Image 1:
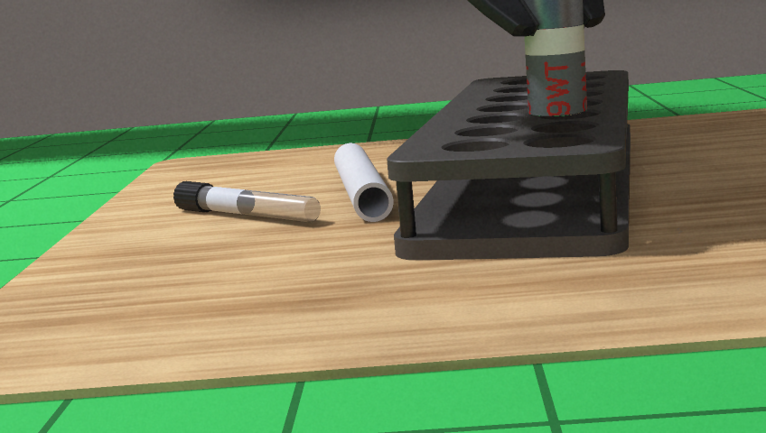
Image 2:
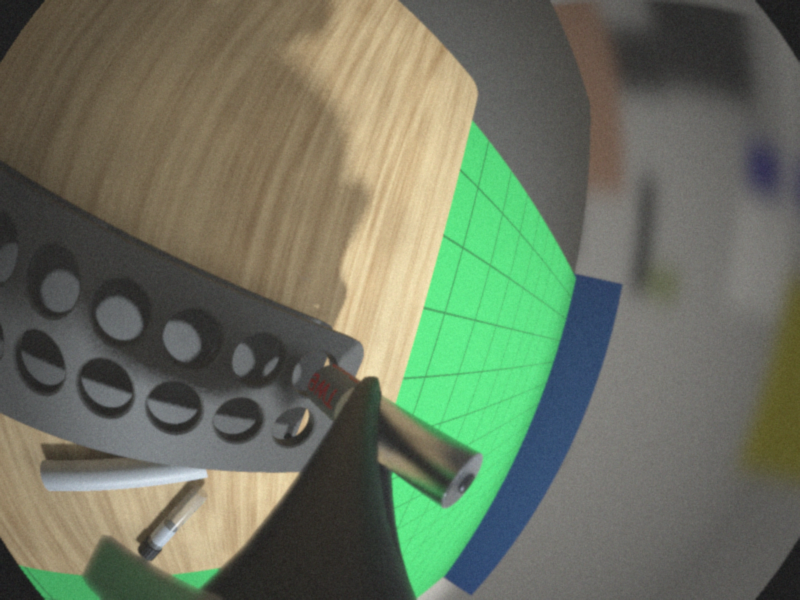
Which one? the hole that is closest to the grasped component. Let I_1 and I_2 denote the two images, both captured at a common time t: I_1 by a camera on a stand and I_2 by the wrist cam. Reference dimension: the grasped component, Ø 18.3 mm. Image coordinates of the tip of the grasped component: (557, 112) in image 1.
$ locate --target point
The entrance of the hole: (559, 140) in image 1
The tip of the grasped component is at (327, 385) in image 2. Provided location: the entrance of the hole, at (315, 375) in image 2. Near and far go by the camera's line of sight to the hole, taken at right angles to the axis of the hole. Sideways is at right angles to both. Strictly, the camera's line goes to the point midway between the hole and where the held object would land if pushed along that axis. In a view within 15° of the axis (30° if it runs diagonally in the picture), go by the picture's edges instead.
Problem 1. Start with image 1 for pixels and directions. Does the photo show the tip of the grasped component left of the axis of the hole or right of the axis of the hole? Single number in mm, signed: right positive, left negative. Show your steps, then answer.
Tip at (557, 112), hole at (559, 140)
Gap along the axis ≈ 9.2 mm
Pushed straight in, it lands at (559, 140)
Its miss has a component of 0.1 px left
Scale that way ≈ 3.2 px/mm
Offset = 0.1 / 3.2 = 0.0 mm
So: 0.0
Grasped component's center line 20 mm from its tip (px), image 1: (554, 48)
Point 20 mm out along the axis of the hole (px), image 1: (556, 77)
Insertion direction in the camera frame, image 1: [0.09, 0.97, 0.24]
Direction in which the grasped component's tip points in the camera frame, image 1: [0.09, 0.97, 0.24]
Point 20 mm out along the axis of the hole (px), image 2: (342, 397)
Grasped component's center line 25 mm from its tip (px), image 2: (366, 416)
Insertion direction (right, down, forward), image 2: [-0.70, -0.22, 0.67]
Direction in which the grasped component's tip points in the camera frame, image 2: [-0.70, -0.22, 0.68]
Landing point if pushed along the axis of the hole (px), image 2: (315, 375)
